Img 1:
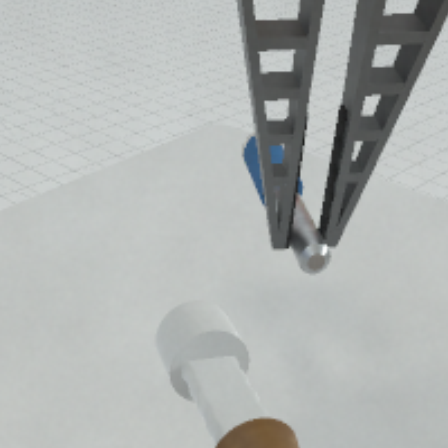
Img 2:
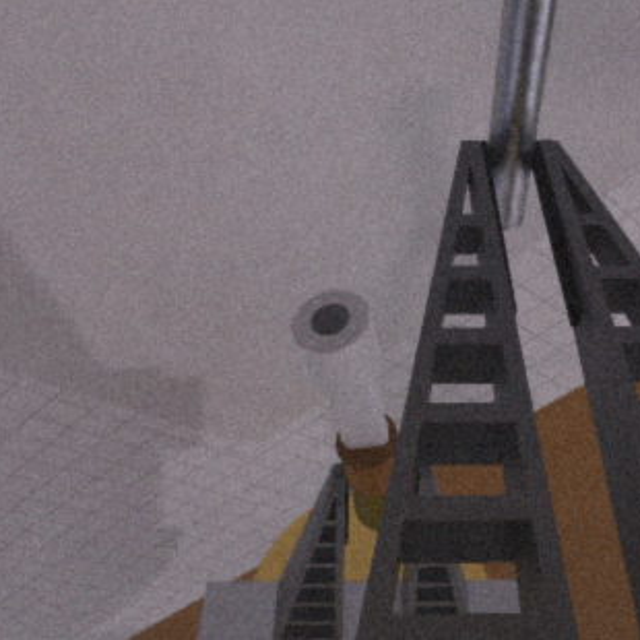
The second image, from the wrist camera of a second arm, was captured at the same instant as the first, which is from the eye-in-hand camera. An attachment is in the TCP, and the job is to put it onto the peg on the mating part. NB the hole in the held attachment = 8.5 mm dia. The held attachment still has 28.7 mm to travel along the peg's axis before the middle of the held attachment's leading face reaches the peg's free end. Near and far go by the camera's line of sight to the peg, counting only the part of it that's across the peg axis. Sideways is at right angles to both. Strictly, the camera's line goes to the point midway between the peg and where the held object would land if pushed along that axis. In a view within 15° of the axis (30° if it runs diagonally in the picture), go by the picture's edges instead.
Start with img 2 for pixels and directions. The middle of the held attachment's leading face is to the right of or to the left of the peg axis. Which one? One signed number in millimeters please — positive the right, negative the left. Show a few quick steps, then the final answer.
Leading end at [330, 319], peg at [500, 223]
Gap along the axis ≈ 28.7 mm
Pushed straight on, it lands at [323, 215]
Its miss has a component of 177.6 px to the left
Scale that way ≈ 5.44 px/mm
Offset = 177.6 / 5.44 = 32.6 mm
Answer: -32.6
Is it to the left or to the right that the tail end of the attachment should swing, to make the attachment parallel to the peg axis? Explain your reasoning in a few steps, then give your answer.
Leading end at [330, 319]
50 mm back along its center line: [371, 454]
If it were straight, that would be at [338, 453]
The difference has a component of 33.1 px to the right
At about 4.01 px/mm, that's 33.1 / 4.01 = 8.3 mm
Its tail end leans asin(8.3 / 50) = 10° that way, so its leading end points to the left
Answer: left
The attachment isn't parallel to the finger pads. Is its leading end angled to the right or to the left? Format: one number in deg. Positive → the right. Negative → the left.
-12
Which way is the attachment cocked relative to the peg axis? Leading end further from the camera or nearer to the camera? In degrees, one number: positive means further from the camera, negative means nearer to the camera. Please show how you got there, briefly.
Leading end at [330, 319]
50 mm back along its center line: [371, 454]
If it were straight, that would be at [338, 453]
The difference has a component of 0.5 px nearer to the camera
At about 3.89 px/mm, that's 0.5 / 3.89 = 0.1 mm
Its tail end leans asin(0.1 / 50) = 0° that way
Answer: 0
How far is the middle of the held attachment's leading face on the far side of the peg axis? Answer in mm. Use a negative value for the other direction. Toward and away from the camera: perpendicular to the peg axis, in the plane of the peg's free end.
+0.4
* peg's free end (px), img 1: [316, 262]
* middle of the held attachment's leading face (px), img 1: [192, 335]
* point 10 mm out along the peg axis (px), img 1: [325, 280]
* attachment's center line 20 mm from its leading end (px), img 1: [217, 384]
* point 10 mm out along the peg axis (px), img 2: [495, 262]
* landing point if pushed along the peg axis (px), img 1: [183, 277]
